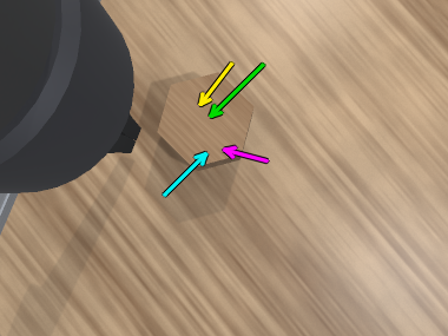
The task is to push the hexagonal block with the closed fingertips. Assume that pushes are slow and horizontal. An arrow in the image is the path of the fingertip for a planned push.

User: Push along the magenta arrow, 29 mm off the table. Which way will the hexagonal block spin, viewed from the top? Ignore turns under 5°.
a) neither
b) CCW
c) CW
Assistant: c

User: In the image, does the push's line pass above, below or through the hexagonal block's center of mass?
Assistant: Below it

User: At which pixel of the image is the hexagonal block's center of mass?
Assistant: [207, 124]

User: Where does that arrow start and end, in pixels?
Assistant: From [266, 161] to [224, 149]
